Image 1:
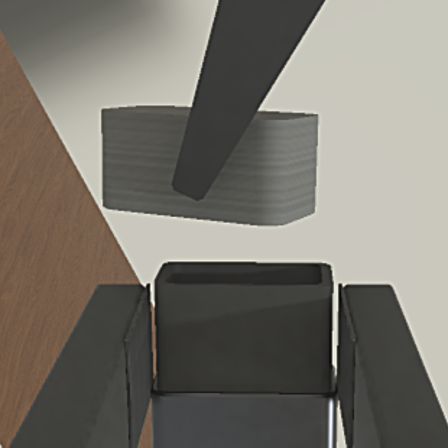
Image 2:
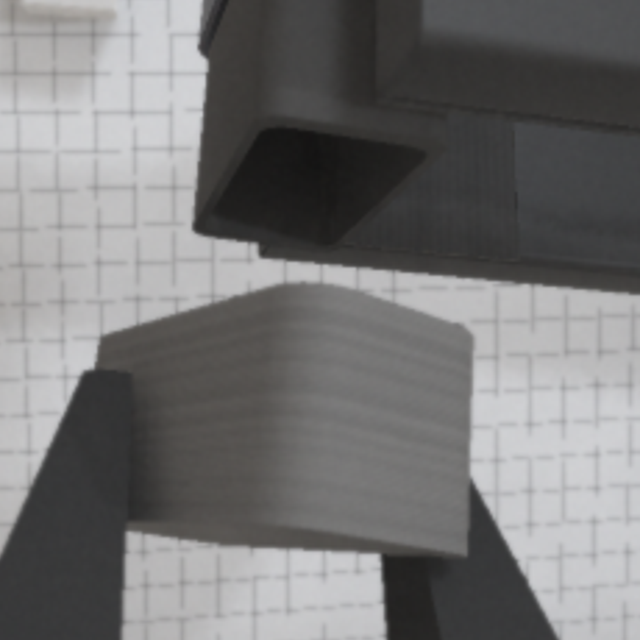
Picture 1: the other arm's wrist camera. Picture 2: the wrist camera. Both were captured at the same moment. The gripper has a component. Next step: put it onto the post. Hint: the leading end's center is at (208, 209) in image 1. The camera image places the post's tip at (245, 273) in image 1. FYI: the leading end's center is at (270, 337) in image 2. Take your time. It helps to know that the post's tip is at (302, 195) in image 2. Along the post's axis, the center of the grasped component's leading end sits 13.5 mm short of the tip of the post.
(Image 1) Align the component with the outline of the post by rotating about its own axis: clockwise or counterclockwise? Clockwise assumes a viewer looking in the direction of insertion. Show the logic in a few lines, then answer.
Across its leading end, its midline runs from (123, 200) to (301, 219)
Matched to the post, that would run from (108, 206) to (309, 212)
So it's rolled about 23° clockwise
Final answer: Counterclockwise
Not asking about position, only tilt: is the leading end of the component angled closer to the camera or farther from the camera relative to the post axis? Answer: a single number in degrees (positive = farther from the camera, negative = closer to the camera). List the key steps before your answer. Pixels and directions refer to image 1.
Leading end at (208, 209)
10 mm back along its center line: (209, 161)
If it were straight, that would be at (207, 161)
The difference has a component of 0.4 px farther from the camera
At about 0.81 px/mm, that's 0.4 / 0.81 = 0.5 mm
Its tail end leans asin(0.5 / 10) = 3° that way, so its leading end points closer to the camera
Final answer: -3
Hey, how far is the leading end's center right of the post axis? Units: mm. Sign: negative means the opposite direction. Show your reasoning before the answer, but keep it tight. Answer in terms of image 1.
Leading end at (208, 209), post at (245, 273)
Gap along the axis ≈ 13.5 mm
Pushed straight on, it lands at (209, 272)
Its miss has a component of 35.5 px left
Scale that way ≈ 4.74 px/mm
Offset = 35.5 / 4.74 = 7.5 mm
Final answer: -7.5
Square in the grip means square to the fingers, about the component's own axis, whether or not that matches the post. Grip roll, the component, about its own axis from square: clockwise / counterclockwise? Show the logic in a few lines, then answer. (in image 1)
Across its leading end, its midline runs from (123, 200) to (301, 219)
Square in the fingers, that would run from (108, 206) to (309, 212)
So it's rolled about 22° clockwise
Final answer: Clockwise
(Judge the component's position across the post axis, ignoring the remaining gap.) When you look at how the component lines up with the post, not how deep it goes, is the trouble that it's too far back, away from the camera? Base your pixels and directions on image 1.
Yes
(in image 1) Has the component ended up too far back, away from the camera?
Yes
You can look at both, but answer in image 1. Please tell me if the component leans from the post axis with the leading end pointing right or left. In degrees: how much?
Left, 1°
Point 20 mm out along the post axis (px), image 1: (244, 179)
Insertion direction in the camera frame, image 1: [0.00, 0.97, 0.25]
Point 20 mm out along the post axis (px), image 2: (291, 389)
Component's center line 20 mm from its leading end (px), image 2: (249, 536)
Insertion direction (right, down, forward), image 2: [0.07, -0.94, 0.34]
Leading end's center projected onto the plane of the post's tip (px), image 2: (278, 216)
